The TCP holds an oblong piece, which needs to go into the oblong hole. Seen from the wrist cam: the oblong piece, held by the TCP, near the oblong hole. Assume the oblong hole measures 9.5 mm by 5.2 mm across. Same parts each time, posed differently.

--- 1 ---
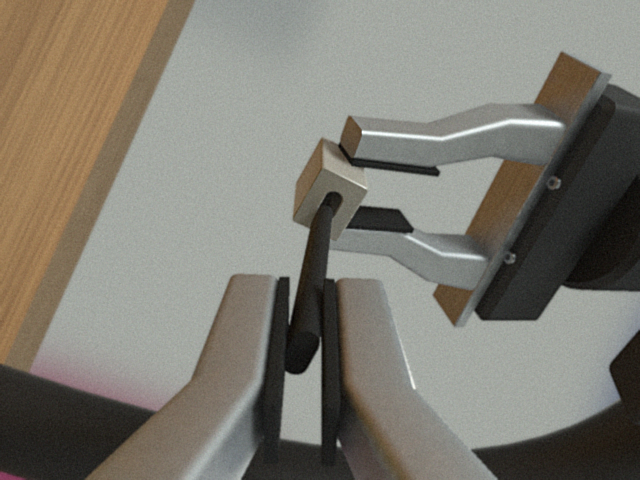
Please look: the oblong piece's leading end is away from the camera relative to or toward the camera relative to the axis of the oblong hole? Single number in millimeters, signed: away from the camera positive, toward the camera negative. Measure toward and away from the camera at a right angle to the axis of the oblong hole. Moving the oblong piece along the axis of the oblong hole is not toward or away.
4.1
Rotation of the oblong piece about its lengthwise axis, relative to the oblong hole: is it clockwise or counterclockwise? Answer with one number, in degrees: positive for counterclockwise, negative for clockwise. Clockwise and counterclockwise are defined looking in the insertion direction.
3
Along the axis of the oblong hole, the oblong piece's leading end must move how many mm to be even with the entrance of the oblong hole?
0.8 mm

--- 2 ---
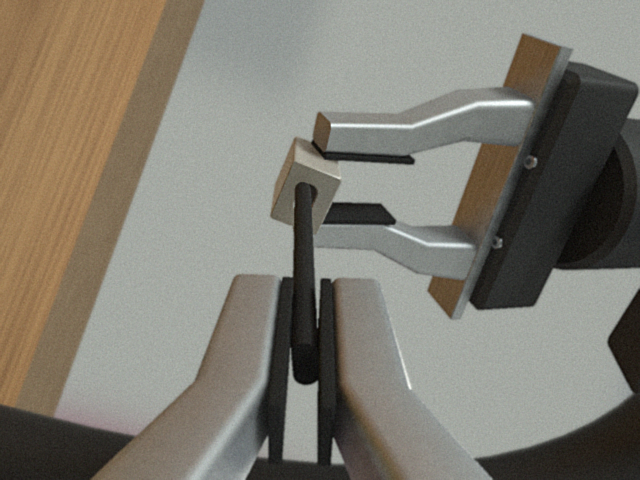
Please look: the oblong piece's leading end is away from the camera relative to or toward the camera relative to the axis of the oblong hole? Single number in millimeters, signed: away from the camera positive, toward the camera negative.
-1.9
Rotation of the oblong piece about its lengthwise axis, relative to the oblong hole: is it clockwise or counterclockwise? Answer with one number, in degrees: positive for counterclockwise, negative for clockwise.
26
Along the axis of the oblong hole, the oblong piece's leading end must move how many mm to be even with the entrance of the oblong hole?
2.5 mm

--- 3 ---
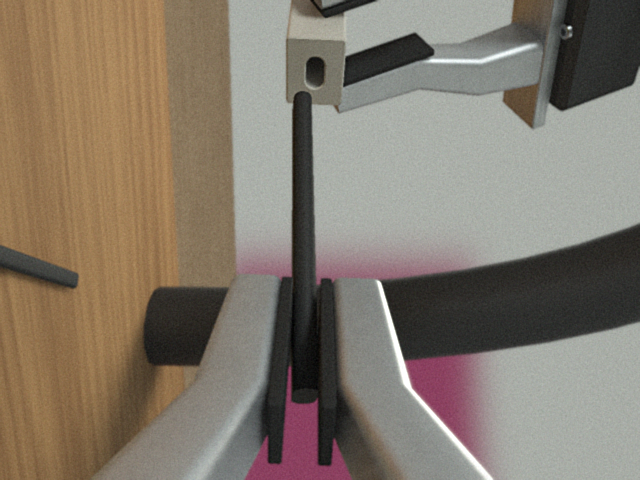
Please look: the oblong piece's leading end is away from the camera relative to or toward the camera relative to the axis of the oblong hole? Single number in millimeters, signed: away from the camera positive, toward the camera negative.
2.4
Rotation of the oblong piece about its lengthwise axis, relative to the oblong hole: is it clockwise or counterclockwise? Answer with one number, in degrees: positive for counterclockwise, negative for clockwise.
-5
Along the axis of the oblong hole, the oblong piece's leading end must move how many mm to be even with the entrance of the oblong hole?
12.4 mm

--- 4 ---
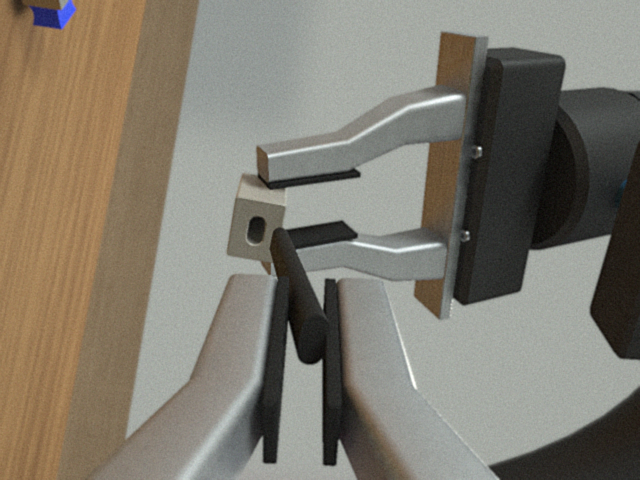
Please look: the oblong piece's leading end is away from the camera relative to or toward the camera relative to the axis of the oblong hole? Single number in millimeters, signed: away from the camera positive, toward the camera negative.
0.9
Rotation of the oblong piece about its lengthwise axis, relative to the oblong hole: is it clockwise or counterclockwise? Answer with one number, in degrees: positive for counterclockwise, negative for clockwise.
-1
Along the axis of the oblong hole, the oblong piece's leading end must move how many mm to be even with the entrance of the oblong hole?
5.3 mm

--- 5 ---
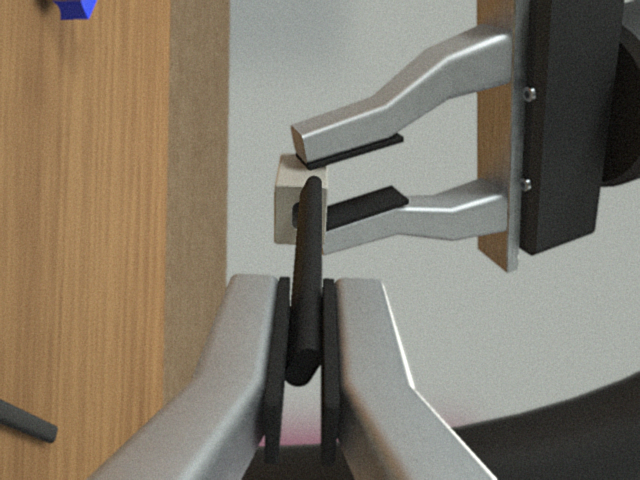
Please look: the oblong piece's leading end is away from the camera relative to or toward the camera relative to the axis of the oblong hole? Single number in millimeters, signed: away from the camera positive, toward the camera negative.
-9.4
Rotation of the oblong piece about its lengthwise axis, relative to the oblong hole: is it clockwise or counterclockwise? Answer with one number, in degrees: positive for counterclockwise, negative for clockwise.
-24
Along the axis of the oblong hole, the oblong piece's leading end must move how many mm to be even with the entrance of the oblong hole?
0.2 mm

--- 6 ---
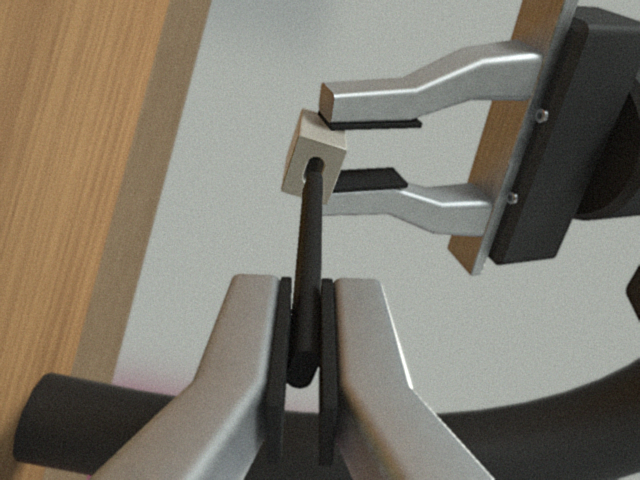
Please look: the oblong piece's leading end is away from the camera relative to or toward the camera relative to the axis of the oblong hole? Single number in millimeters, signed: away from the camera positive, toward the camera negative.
0.0
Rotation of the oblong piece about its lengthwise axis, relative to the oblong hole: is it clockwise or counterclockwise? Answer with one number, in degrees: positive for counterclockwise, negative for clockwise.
0
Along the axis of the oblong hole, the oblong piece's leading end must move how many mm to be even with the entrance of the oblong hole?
10.6 mm

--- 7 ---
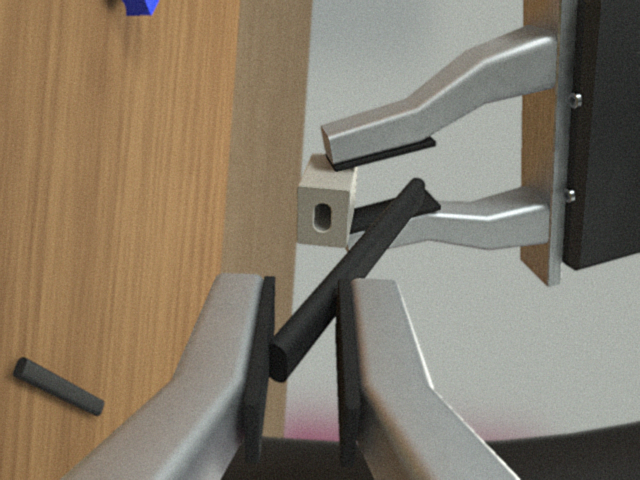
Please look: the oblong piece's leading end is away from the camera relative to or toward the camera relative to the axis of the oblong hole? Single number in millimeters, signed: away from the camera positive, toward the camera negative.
-14.1
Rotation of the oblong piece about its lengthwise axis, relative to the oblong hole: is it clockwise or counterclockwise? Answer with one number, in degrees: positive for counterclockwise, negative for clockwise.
-1
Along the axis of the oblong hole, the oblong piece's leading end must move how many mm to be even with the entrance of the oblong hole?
2.5 mm

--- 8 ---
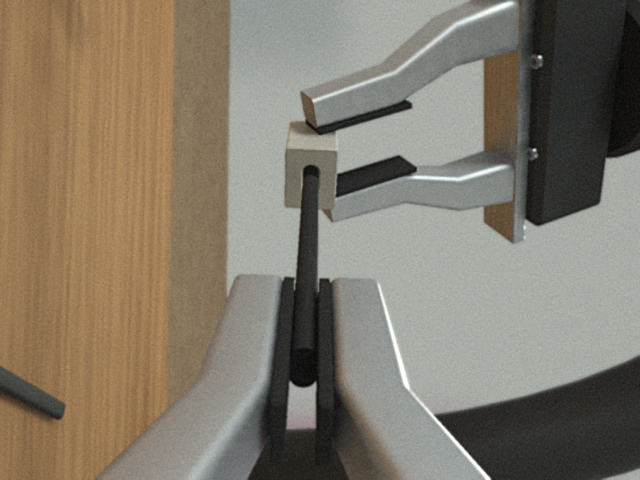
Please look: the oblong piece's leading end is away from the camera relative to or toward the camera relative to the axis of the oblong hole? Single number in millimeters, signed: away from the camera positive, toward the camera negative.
0.0
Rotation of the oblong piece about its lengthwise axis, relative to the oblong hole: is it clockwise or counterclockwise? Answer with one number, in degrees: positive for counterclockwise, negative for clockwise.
0
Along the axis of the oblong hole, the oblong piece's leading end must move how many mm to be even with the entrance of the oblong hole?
7.4 mm
